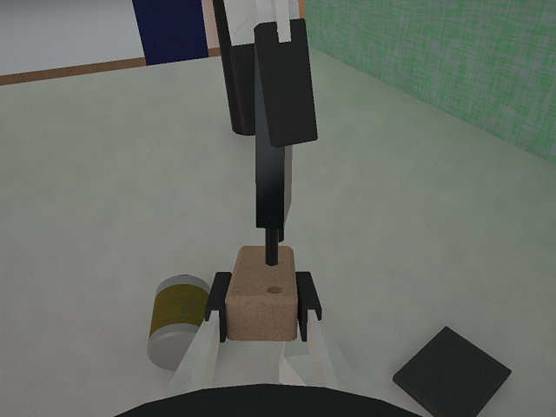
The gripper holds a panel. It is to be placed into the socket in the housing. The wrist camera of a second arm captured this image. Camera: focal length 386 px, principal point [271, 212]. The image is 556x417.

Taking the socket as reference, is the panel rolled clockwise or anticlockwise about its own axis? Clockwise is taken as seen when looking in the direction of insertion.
clockwise
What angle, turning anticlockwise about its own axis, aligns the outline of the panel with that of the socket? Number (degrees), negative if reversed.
+5
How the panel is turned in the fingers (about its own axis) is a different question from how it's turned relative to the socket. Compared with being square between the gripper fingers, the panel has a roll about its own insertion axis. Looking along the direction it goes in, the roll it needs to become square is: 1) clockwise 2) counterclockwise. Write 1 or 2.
2
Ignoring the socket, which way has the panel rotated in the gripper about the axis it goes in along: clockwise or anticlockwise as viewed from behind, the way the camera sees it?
clockwise
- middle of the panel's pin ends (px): [275, 251]
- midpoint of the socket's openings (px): [275, 275]
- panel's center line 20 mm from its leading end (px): [275, 202]
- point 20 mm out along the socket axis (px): [275, 228]
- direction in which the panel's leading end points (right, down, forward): [0.00, 0.96, 0.27]
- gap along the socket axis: 10.1 mm
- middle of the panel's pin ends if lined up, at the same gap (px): [275, 251]
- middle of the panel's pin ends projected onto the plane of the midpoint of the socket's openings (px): [275, 274]
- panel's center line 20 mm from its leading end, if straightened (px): [275, 202]
